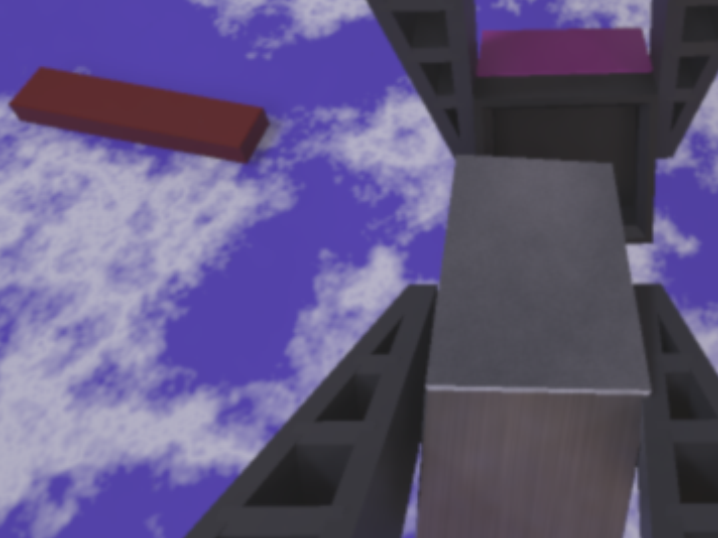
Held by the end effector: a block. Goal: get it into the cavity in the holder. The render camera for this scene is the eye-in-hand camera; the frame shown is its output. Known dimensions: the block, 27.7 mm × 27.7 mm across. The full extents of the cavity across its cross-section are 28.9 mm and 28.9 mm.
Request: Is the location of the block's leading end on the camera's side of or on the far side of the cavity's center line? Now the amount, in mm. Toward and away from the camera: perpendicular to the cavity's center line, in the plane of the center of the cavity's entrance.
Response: camera's side, 1.1 mm

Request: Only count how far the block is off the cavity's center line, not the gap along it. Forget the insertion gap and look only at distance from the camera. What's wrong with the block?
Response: Too close to the camera.

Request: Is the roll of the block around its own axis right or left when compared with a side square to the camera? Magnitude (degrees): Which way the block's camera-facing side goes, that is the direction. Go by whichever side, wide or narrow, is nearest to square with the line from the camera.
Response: right, 6°

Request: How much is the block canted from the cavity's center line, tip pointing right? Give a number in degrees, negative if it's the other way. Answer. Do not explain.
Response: -1

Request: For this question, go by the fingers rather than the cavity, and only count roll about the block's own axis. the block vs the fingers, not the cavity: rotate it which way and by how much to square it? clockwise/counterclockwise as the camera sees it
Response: counterclockwise, 7°

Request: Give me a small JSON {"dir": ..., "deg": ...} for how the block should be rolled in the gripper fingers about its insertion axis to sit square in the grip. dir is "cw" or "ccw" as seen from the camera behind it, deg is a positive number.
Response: {"dir": "ccw", "deg": 7}

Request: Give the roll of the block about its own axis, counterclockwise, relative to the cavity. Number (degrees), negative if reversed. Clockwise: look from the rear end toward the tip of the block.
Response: -7

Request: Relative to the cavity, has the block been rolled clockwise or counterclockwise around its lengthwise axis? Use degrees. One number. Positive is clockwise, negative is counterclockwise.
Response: 7
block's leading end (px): (527, 223)
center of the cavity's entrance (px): (567, 175)
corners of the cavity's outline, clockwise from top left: (491, 115), (640, 110), (636, 230), (497, 236)
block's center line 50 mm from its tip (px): (529, 463)
